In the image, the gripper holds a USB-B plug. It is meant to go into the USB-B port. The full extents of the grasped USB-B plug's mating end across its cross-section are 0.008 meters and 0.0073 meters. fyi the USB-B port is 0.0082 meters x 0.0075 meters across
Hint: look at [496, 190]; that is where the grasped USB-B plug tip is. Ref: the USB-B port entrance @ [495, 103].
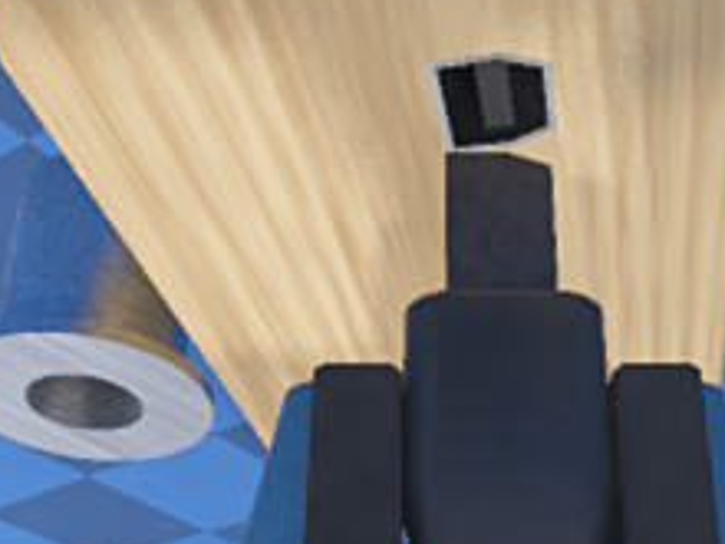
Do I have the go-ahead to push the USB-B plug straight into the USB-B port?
Not yet. Turn the USB-B plug 10° counterclockwise, as seen from its rear end. Then guide it straight in.

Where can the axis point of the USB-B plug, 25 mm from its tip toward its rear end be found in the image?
[505, 514]

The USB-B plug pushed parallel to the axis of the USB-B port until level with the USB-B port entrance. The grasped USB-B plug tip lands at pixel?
[494, 103]

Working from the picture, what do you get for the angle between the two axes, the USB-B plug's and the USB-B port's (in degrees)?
0°
